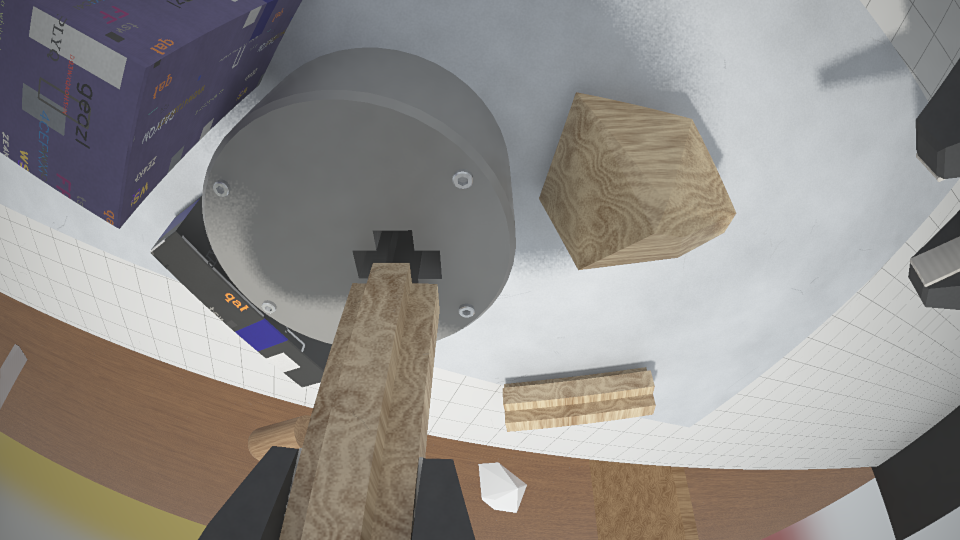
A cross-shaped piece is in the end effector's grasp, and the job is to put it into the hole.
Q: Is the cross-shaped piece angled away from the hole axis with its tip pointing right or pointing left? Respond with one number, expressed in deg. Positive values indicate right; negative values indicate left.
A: +1
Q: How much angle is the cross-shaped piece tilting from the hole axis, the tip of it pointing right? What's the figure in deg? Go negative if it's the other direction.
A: +1
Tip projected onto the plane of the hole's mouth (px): [399, 279]
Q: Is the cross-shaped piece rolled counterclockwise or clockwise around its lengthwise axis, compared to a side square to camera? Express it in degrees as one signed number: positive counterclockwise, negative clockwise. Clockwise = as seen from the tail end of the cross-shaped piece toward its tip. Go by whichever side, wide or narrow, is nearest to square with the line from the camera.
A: +16
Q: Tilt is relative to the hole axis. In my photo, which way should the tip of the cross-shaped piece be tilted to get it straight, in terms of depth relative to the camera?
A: Toward the camera
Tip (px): [396, 297]
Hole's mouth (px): [397, 265]
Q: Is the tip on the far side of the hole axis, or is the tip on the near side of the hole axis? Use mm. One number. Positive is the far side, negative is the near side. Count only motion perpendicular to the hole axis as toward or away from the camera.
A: +6.2
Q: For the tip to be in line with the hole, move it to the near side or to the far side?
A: Near side
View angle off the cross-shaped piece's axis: 43°
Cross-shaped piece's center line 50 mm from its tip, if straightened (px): [372, 436]
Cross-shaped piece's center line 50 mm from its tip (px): [369, 428]
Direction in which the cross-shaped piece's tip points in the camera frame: [0.01, -0.62, 0.79]
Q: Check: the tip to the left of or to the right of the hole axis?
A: Right
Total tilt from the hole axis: 4°
